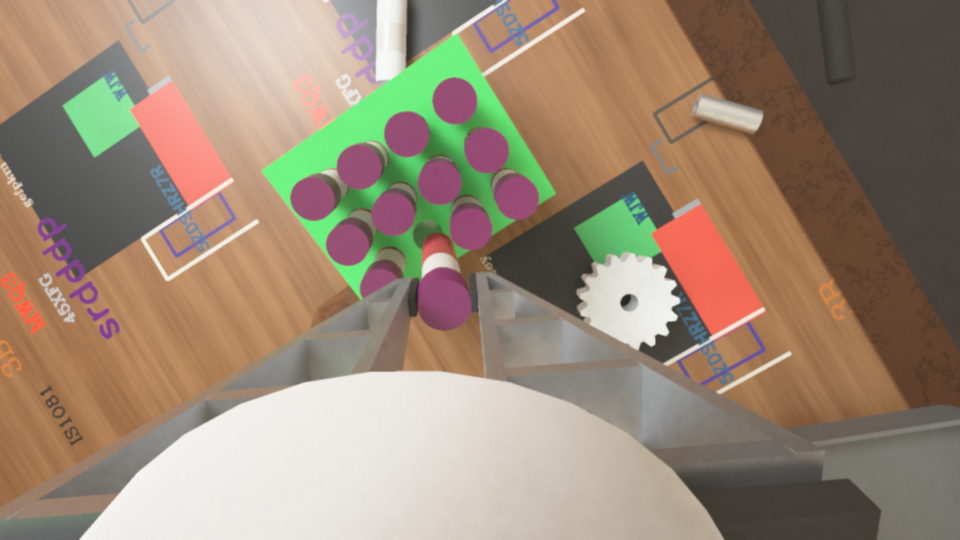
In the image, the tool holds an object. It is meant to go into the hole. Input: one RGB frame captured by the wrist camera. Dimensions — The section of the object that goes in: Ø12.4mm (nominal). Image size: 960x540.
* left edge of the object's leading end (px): (423, 247)
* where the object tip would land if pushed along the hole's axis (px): (438, 238)
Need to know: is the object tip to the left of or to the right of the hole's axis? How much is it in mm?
4.2 mm right
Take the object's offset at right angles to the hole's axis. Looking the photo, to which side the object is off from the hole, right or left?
Right
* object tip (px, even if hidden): (438, 247)
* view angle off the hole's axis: 13°
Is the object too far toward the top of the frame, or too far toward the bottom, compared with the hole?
Too far toward the bottom
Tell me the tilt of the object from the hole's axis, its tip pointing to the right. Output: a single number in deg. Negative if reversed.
-2
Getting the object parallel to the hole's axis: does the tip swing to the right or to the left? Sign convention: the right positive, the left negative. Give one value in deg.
+2
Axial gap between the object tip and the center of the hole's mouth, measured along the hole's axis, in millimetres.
Hard to tell from nearly end-on: probably 6 to 31 mm. A side view would help.
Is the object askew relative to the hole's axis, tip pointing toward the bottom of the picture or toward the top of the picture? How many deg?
0°
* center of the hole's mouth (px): (428, 236)
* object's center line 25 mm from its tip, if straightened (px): (437, 264)
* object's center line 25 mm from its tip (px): (440, 264)
